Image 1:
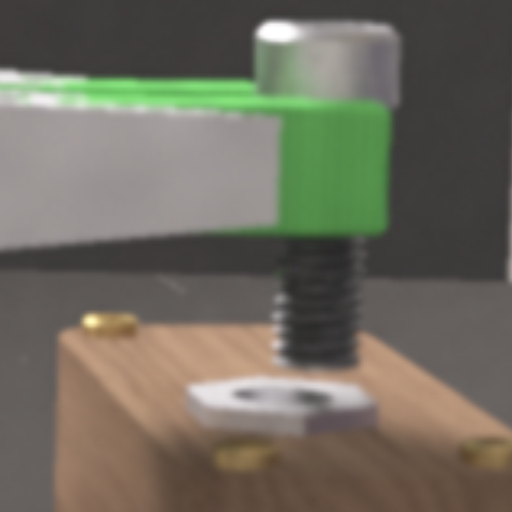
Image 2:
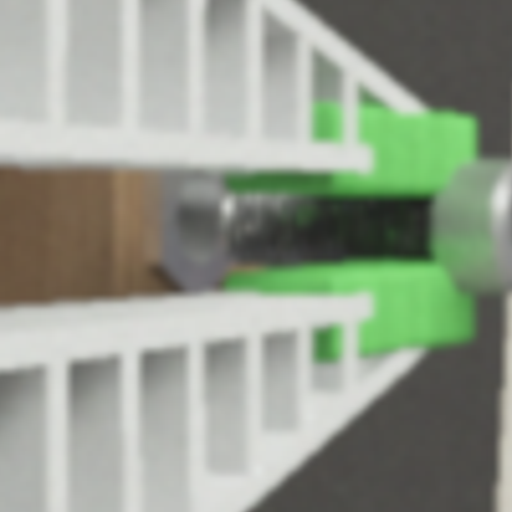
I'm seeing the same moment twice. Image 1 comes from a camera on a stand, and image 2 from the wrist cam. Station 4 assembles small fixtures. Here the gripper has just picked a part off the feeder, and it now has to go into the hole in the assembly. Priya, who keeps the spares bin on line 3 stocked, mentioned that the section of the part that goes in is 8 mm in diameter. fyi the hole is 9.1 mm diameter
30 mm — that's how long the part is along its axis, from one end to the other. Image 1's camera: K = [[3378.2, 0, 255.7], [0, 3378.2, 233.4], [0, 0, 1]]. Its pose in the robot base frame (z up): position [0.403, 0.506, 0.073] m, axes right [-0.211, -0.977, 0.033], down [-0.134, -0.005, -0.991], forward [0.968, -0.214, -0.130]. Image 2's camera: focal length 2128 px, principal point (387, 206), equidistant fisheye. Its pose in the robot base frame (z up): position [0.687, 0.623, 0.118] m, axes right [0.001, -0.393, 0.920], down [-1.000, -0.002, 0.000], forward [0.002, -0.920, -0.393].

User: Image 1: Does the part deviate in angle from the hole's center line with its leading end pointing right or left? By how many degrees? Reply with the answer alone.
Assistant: 0°
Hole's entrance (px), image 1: (282, 395)
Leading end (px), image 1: (316, 365)
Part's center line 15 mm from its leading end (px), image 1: (322, 195)
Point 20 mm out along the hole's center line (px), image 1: (290, 168)
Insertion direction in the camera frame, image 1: [-0.03, 0.99, 0.13]
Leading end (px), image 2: (238, 227)
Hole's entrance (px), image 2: (199, 216)
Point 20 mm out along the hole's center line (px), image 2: (388, 216)
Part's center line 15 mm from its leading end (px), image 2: (378, 228)
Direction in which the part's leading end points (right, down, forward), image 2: [-0.92, 0.00, 0.39]
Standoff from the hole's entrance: 3 mm
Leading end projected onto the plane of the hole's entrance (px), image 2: (212, 227)
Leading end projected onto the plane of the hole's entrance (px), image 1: (315, 397)
